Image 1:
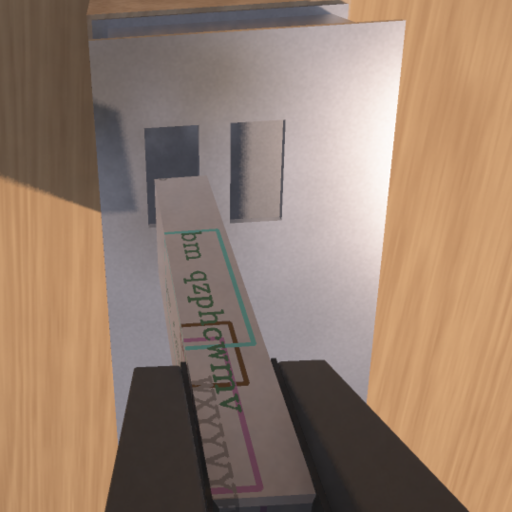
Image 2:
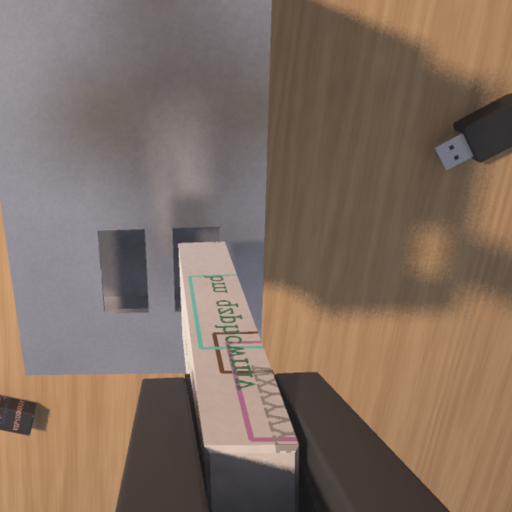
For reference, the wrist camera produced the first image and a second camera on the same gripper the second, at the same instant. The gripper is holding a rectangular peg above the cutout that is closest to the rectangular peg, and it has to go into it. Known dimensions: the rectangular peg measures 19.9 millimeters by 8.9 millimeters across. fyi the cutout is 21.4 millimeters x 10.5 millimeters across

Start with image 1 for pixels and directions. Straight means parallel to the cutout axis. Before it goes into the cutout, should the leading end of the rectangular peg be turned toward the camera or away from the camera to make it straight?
away
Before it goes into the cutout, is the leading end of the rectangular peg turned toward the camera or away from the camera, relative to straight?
toward
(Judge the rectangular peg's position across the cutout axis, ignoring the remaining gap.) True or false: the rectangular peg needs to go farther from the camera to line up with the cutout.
False
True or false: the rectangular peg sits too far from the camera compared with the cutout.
True
